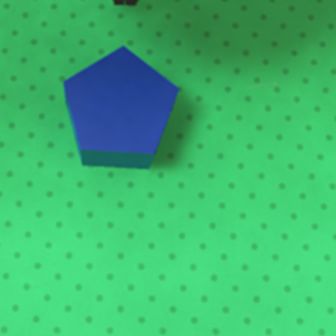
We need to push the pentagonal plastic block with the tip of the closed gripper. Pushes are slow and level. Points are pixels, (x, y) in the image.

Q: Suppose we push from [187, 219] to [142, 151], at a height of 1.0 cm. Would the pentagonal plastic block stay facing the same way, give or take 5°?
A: Yes
